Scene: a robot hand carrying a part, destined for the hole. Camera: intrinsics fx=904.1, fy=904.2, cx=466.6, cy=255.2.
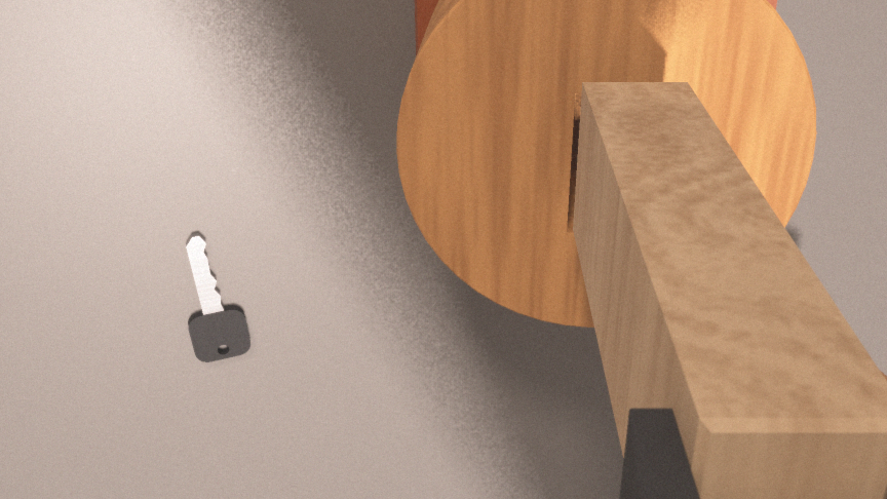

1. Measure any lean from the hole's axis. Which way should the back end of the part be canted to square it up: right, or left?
It should be canted left.
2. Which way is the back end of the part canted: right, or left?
It's canted right.
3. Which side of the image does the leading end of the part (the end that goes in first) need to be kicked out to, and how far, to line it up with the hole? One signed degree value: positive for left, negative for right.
-3°
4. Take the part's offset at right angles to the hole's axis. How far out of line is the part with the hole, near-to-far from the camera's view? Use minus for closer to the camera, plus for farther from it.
-8 mm
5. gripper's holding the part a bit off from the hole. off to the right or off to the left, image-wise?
to the right
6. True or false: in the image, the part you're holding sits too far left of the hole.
False
